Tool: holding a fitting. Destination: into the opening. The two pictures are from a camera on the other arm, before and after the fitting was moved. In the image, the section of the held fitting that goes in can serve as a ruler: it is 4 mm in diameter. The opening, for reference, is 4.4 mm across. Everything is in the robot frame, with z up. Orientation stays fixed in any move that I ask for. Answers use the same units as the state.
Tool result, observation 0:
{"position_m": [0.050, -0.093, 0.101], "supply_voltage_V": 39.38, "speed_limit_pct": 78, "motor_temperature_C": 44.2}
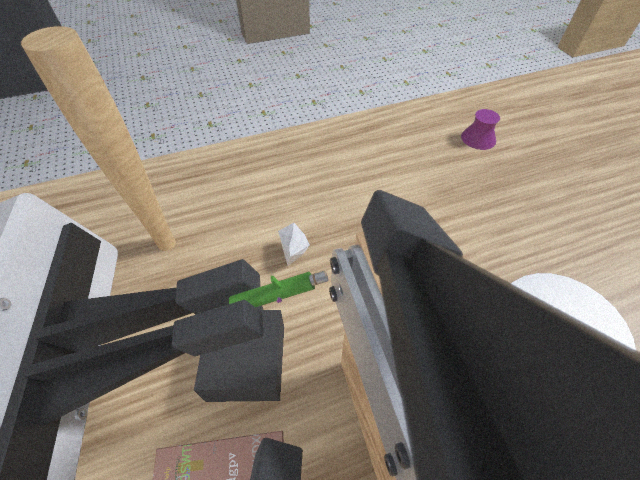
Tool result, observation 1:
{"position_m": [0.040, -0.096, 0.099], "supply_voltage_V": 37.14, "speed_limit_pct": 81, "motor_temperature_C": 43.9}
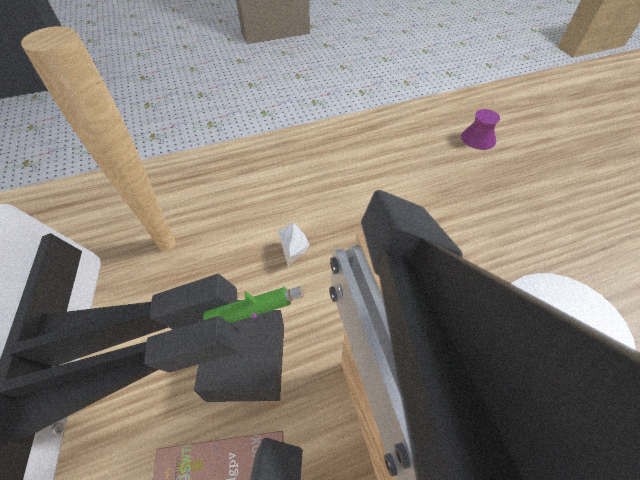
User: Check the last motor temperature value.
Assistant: 43.9 C

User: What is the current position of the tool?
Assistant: [0.040, -0.096, 0.099]

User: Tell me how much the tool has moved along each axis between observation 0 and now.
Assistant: [-0.010, -0.003, -0.002]
